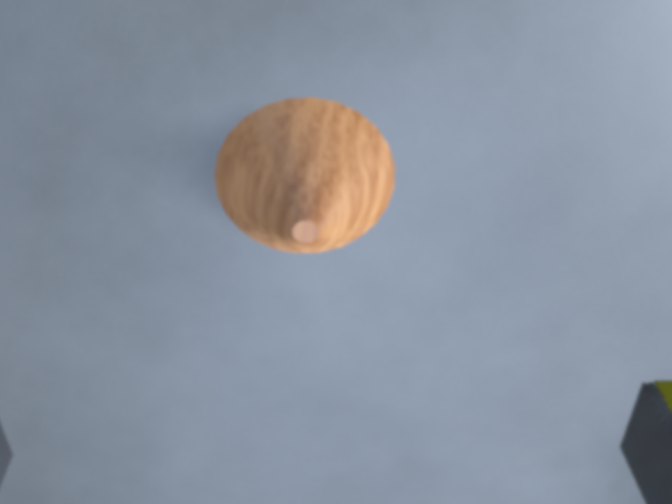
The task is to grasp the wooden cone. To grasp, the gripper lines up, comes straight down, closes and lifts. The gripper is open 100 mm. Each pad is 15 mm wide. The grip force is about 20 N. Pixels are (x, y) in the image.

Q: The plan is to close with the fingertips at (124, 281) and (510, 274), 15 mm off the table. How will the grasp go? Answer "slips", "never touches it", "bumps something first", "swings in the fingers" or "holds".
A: never touches it
